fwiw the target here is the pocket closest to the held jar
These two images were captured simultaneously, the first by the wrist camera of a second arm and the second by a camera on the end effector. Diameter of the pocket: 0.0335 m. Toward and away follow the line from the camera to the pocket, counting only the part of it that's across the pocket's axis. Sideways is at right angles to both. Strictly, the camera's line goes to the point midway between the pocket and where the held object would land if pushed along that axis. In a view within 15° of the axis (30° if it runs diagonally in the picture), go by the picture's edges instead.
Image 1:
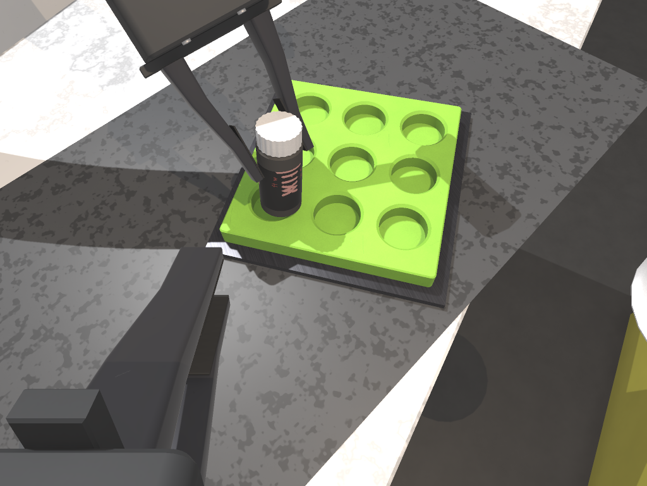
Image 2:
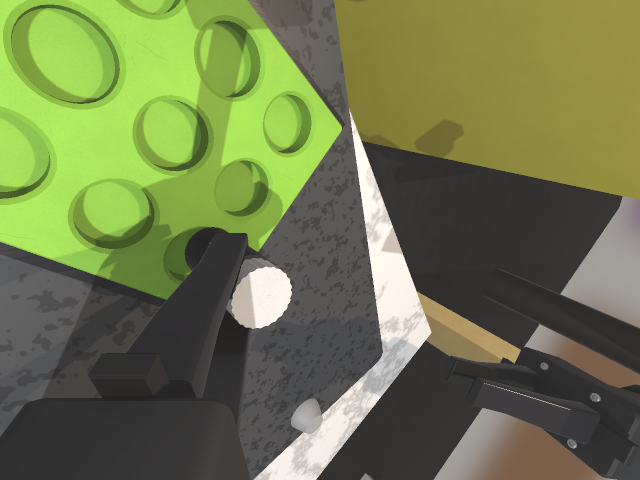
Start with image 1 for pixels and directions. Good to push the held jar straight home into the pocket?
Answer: Not yet. Swing the held jar's back end 6° to the left and 5° nearer to the camera, pivoting on its leading end. Move the held jar 4.7 mm to the left and 5.6 mm further from the camera. Then slide it straight in.
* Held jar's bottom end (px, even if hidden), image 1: [281, 203]
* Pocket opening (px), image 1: [273, 199]
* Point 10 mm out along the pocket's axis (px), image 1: [272, 191]
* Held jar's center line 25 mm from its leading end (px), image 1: [280, 178]
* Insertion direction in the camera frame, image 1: [0.04, 0.51, 0.86]
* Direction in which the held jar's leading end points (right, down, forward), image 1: [-0.04, 0.60, 0.80]
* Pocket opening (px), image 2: [198, 257]
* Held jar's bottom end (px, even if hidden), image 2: [210, 250]
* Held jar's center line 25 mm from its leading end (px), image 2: [225, 264]
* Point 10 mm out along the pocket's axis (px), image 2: [204, 264]
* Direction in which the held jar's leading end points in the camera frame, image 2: [-0.57, -0.26, 0.78]
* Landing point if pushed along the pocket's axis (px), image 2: [208, 249]
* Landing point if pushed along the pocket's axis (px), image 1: [281, 204]
